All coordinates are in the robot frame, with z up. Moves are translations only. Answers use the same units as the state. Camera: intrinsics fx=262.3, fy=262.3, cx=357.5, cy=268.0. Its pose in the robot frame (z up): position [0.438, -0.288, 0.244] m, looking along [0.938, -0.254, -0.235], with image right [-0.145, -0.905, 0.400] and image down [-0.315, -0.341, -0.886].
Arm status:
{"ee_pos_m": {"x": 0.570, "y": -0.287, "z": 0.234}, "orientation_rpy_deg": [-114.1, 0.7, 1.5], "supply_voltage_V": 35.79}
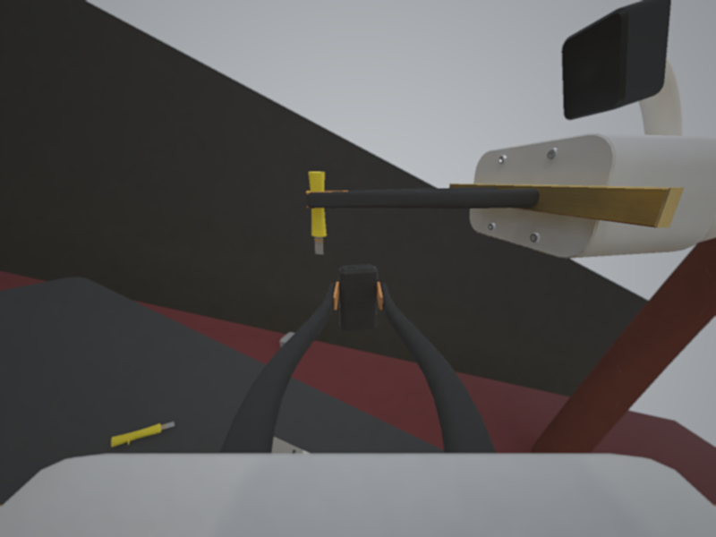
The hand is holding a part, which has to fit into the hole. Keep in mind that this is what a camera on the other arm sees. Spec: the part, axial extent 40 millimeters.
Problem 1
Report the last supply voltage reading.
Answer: 35.79 V

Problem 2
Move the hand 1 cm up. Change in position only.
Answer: {"x": 0.000, "y": 0.000, "z": 0.010}
